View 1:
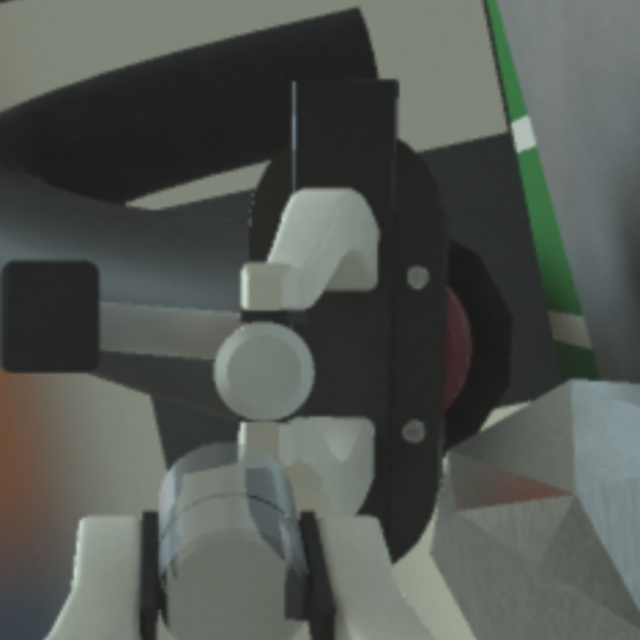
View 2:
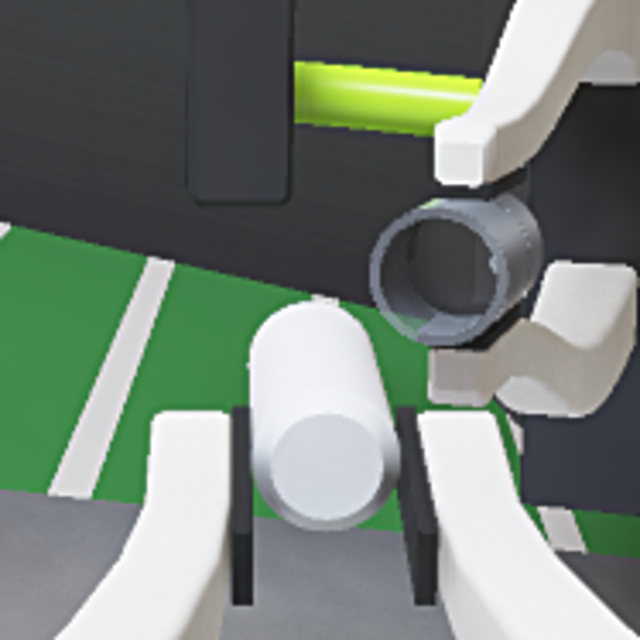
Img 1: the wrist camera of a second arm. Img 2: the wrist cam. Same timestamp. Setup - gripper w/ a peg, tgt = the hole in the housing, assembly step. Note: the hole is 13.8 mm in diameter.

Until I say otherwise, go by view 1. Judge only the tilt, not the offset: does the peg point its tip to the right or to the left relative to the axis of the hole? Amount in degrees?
0 deg

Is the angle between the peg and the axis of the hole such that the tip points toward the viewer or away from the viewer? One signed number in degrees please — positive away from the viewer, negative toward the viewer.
-19

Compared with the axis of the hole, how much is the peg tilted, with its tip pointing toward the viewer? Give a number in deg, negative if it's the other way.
19

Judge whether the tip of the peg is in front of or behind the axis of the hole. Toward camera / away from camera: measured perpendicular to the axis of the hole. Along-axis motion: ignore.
In front
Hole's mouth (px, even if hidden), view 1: x=225, y=504
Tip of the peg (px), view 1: x=264, y=372
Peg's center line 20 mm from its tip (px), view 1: x=262, y=368
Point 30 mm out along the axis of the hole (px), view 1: x=217, y=411
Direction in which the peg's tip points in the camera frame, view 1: [-0.05, 0.06, -1.00]
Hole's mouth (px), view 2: x=437, y=277
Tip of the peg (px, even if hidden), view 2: x=310, y=359
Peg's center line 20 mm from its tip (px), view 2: x=318, y=411
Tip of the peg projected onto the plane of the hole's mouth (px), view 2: x=366, y=321
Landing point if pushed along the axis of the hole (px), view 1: x=276, y=440

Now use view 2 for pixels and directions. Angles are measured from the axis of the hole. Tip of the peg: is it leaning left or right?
Left.

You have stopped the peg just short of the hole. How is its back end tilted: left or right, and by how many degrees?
Right, 18°
